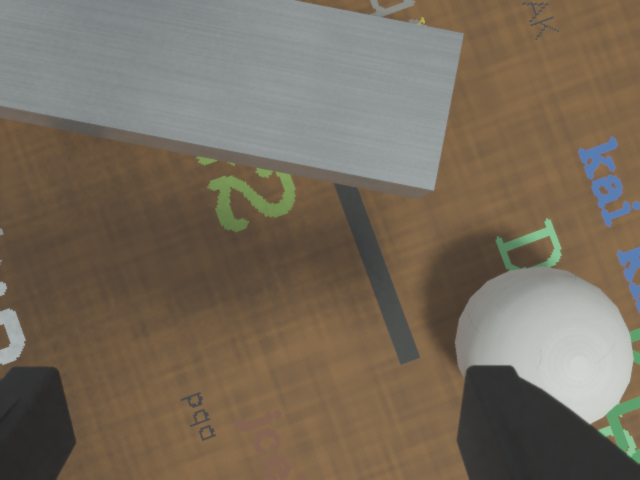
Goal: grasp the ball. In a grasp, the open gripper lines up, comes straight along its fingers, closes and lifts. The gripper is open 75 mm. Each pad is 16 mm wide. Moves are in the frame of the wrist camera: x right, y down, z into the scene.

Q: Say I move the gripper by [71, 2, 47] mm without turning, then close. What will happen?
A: It's held firmly, and lifts cleanly.
